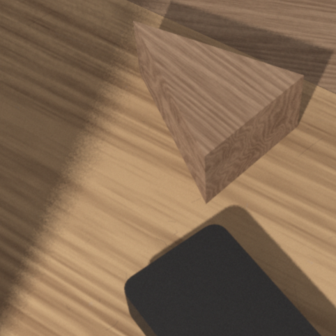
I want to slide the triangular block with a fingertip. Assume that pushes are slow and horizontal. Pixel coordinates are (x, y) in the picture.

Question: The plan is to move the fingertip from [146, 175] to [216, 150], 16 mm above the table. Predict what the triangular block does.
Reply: It slides, and turns counterclockwise by about 30° (seen from above).
